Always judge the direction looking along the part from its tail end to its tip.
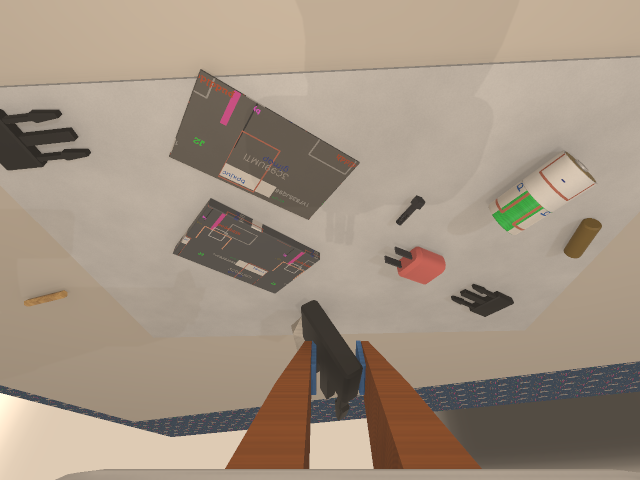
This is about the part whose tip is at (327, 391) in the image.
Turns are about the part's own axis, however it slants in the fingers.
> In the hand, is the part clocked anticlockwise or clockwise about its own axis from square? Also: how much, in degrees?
30.1 degrees anticlockwise

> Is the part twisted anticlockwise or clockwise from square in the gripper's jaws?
anticlockwise
